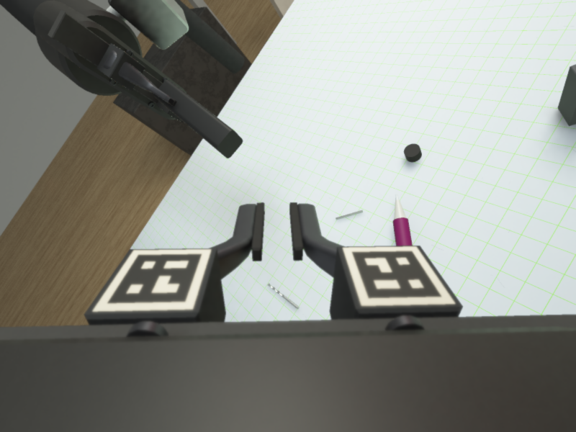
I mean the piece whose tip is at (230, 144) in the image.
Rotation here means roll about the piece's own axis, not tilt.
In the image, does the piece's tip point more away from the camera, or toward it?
toward

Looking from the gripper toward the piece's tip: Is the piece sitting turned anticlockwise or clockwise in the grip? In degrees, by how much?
anticlockwise, 7°

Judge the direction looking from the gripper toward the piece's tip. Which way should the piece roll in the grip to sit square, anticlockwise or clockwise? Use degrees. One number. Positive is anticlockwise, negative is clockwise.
-7

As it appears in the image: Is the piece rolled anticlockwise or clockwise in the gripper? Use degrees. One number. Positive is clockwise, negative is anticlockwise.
7

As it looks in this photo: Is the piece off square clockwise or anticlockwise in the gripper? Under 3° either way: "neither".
clockwise
